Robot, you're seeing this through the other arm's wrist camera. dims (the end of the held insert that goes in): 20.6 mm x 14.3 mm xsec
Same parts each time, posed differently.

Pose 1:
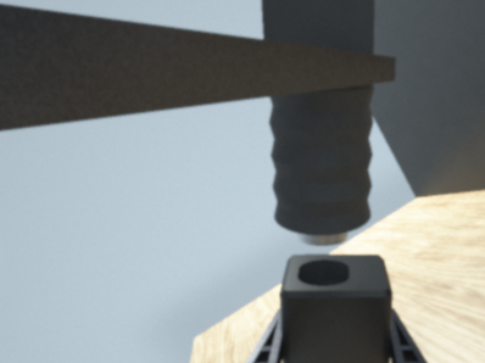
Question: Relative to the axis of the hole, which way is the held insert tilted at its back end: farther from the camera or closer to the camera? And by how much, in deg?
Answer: 0°
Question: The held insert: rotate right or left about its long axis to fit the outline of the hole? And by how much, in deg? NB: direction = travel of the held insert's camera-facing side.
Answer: 0°
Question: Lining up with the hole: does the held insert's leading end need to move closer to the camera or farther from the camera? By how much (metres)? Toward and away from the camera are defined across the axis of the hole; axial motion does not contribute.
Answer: 0.000 m
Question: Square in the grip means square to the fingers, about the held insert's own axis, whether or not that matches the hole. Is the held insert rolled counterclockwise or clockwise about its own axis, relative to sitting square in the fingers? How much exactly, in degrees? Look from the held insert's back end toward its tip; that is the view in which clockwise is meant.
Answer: Clockwise, 31°
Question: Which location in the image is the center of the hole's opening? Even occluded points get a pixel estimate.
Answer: [323, 272]
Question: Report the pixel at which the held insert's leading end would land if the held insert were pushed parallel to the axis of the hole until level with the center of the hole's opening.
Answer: [323, 272]

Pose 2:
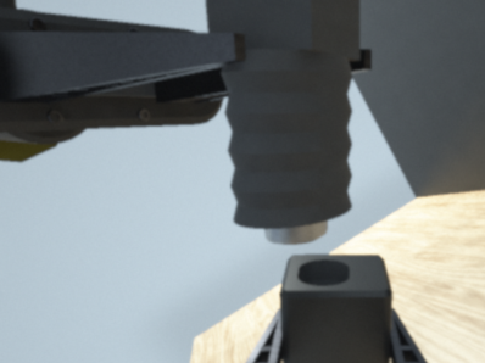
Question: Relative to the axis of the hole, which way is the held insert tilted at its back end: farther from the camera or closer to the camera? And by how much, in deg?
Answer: Farther, 3°
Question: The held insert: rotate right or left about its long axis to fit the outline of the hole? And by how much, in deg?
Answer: Right, 21°
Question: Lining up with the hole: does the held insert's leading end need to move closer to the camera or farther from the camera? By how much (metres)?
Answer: Farther, 0.009 m
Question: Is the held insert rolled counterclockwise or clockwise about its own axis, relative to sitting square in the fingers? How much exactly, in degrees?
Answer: Counterclockwise, 20°
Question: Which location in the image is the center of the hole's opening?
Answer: [323, 272]
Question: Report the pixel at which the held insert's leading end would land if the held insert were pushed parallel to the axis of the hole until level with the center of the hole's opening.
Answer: [298, 284]

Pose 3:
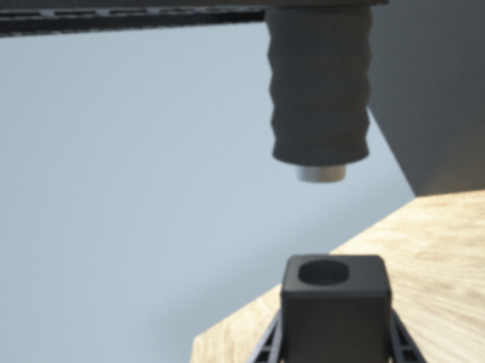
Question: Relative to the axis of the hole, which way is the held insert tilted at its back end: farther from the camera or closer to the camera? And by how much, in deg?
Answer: Closer, 1°
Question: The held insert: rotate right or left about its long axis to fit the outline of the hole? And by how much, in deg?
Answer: 0°
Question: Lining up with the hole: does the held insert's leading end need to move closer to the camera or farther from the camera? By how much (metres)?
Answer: Closer, 0.007 m
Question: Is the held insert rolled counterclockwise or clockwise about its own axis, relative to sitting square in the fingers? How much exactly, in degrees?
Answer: Clockwise, 26°
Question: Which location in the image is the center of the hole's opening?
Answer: [323, 272]
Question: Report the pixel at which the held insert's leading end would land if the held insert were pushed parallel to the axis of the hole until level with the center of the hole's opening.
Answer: [322, 264]
